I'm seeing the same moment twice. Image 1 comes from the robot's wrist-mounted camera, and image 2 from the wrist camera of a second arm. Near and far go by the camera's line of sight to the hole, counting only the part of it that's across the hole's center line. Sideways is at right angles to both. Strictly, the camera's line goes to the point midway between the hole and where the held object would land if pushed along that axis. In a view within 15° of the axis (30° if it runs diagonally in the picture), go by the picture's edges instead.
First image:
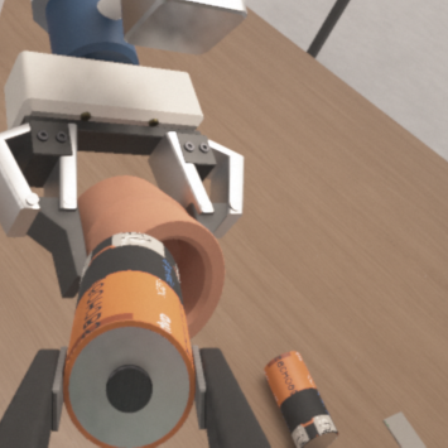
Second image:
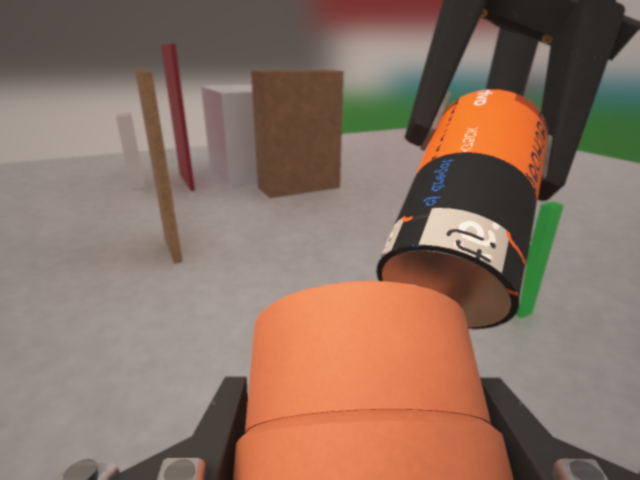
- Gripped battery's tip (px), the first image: (130, 280)
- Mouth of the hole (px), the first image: (168, 286)
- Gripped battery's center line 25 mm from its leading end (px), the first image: (129, 316)
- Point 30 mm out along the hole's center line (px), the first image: (212, 329)
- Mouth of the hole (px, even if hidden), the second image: (358, 329)
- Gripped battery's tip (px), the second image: (442, 291)
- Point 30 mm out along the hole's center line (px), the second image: (350, 228)
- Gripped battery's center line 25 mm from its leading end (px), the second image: (464, 217)
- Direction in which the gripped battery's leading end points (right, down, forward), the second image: [-0.41, 0.74, -0.53]
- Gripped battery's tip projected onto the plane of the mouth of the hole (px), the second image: (447, 318)
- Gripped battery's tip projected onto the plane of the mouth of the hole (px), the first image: (122, 271)
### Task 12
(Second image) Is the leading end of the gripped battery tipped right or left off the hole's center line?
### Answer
Left
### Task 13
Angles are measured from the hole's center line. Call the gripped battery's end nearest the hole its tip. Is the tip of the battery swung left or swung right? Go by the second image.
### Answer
It's swung left.
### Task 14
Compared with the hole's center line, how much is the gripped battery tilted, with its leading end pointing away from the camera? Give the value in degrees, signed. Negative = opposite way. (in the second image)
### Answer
-7
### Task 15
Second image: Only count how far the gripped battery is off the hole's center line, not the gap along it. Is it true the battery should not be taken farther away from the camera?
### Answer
No
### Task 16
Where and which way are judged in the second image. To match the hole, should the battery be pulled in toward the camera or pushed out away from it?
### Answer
Pushed out
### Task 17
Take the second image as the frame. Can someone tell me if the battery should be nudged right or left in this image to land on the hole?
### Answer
It should be nudged left.
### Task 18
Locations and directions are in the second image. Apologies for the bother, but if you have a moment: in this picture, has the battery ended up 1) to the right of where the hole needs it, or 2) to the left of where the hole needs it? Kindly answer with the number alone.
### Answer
1
